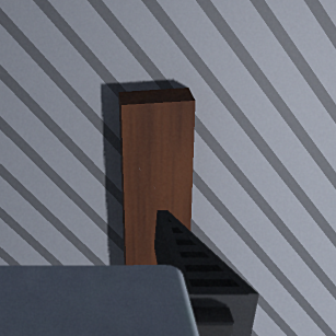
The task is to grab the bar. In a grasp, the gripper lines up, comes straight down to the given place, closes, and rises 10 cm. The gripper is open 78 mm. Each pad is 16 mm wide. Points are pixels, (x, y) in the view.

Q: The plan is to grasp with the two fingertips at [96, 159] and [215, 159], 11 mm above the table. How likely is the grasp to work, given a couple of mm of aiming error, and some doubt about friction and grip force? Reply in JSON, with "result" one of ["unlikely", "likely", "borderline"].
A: {"result": "likely"}
